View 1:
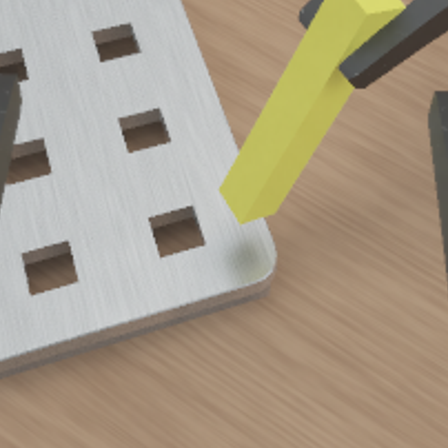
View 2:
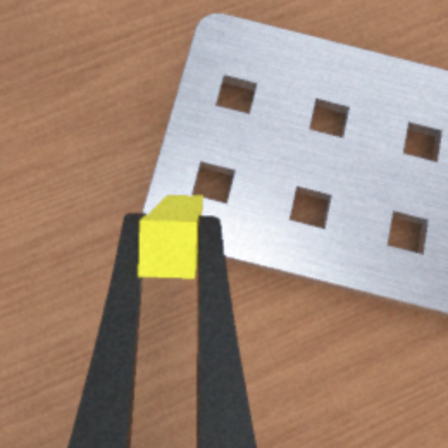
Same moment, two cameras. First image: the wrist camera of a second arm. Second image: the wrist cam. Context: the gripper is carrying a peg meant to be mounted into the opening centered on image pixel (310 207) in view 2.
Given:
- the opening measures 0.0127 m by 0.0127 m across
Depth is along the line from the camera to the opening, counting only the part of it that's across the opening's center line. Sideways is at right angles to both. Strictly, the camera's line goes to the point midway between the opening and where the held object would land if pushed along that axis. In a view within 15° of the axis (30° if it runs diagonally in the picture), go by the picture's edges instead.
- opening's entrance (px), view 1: [144, 130]
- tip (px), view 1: [246, 201]
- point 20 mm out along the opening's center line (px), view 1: [139, 88]
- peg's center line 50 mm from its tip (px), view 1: [323, 72]
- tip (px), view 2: [184, 213]
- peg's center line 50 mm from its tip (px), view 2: [175, 233]
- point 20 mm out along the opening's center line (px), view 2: [323, 190]
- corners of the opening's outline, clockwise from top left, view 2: [296, 185], [332, 194], [325, 229], [288, 220]
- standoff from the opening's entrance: 16 mm
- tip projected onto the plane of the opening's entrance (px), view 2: [183, 225]
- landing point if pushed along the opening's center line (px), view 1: [245, 232]

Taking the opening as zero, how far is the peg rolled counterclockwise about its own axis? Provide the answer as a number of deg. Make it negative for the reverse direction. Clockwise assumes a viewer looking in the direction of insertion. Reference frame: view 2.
13

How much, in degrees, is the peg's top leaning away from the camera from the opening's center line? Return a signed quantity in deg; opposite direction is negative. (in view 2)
-20

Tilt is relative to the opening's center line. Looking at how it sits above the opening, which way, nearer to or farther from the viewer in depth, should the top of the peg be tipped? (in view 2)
Away from the viewer

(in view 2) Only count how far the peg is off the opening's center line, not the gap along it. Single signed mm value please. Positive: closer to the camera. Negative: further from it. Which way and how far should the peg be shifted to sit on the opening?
-25

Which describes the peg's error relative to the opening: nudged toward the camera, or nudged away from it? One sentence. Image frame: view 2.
It's nudged toward the camera.

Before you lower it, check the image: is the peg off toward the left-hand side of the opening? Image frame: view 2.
Yes

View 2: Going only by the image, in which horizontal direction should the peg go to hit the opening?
Rightward

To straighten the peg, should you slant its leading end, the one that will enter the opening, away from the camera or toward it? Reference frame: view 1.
away

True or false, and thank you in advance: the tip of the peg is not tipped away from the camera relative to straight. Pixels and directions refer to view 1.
True
